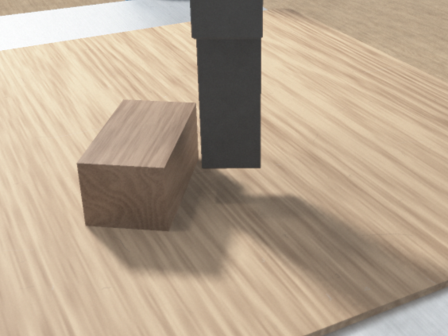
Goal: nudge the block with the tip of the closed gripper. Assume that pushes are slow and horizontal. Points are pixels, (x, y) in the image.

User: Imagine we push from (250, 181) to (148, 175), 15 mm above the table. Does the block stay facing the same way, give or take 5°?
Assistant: No.
